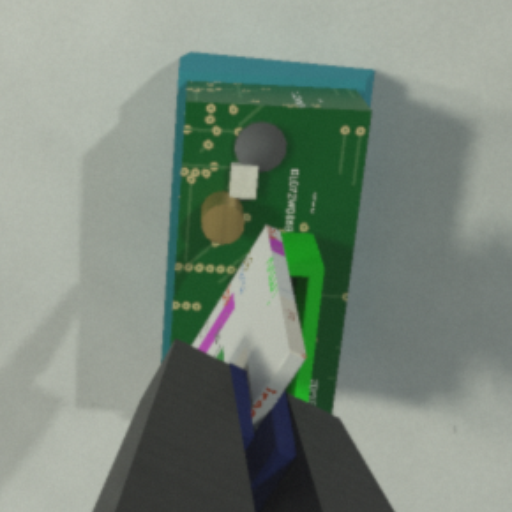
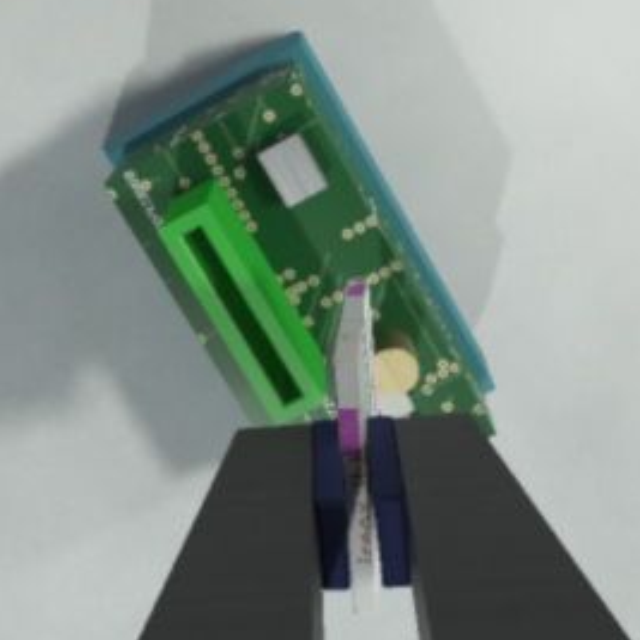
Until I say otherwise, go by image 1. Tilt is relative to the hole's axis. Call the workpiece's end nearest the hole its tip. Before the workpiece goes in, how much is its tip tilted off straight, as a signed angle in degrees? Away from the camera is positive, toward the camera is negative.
-6°
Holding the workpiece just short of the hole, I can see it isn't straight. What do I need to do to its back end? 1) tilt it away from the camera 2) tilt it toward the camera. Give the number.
2
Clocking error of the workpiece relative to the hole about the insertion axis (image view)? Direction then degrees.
CW 24 deg
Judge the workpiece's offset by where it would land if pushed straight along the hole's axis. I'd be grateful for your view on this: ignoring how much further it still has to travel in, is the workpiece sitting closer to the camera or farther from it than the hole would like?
closer
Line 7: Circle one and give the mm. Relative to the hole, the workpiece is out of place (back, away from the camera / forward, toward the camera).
Forward, toward the camera, 13 mm
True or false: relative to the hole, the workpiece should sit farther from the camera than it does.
True
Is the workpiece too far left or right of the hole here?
left
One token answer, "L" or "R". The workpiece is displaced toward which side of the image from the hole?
L
